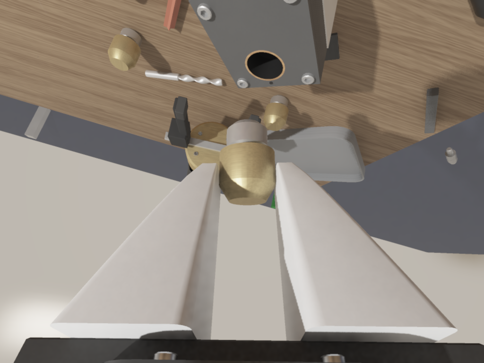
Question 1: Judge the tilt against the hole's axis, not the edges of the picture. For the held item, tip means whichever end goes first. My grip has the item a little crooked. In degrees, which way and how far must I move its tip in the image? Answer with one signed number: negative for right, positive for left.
-14°

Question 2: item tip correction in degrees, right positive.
14

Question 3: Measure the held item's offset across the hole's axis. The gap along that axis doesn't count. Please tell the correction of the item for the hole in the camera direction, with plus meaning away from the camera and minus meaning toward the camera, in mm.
+4 mm

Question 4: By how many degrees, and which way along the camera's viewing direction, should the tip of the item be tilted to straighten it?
2° toward the camera
